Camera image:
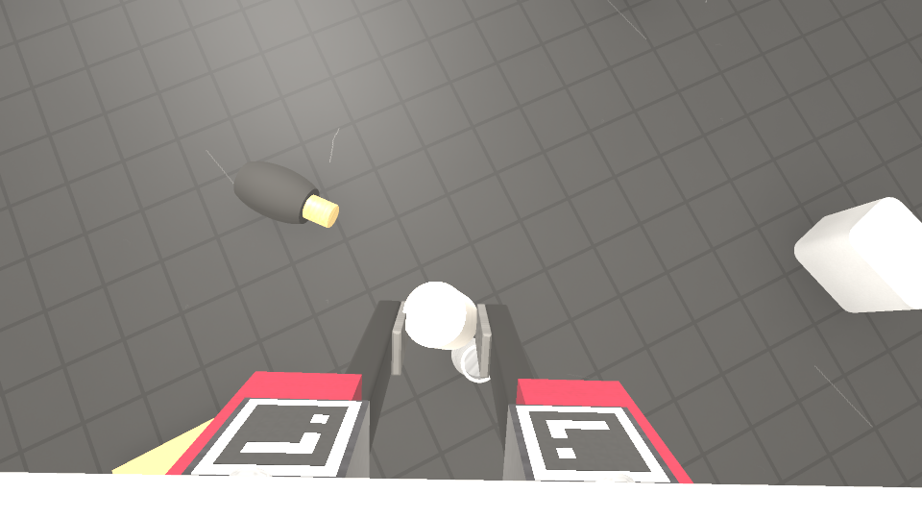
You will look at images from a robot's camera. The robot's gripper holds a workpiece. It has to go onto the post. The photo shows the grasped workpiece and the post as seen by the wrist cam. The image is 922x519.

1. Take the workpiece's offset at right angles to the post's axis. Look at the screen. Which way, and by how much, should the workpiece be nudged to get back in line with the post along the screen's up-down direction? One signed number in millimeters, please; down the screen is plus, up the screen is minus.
+12.4 mm

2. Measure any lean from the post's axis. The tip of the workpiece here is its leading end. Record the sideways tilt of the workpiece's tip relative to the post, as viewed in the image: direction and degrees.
Right, 15°

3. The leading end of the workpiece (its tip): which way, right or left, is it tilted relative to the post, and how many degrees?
Right, 15°

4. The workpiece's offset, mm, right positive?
-8.9 mm

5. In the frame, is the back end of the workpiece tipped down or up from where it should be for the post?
up

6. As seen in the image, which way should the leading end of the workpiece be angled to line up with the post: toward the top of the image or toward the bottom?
top

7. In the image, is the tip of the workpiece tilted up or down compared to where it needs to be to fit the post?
down
